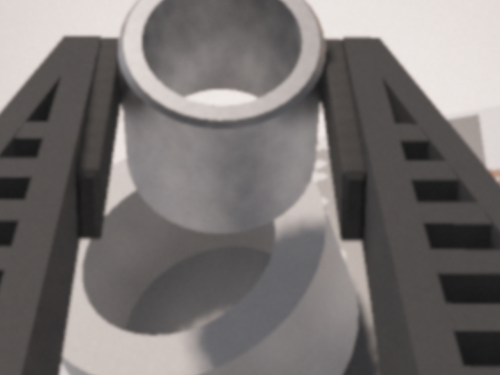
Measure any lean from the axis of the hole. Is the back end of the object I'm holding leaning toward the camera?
Yes.
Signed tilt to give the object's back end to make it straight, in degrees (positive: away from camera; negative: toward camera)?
+14°
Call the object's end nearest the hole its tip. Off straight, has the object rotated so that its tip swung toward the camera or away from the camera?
Away from the camera
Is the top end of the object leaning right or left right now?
Right
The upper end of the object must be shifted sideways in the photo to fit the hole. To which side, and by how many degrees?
Left, 13°
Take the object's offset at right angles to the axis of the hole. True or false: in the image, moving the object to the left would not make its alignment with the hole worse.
True
